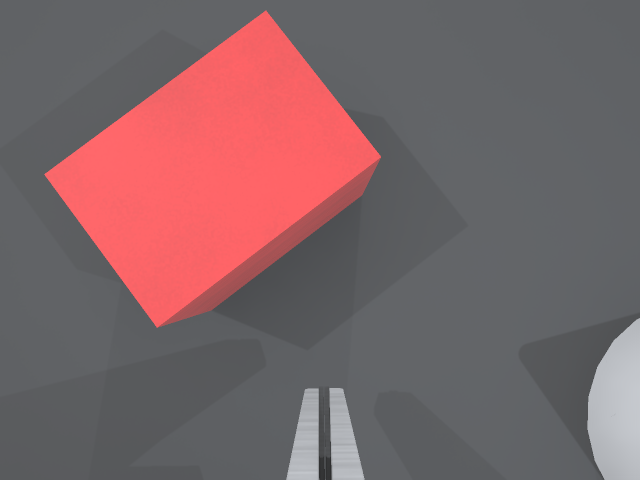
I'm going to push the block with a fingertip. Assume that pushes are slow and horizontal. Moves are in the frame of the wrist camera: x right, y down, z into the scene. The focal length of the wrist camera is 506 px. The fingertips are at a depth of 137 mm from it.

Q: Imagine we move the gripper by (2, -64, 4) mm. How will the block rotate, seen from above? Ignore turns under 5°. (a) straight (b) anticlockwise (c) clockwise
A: b

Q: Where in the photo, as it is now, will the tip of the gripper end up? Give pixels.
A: (330, 163)

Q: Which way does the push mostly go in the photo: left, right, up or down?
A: up
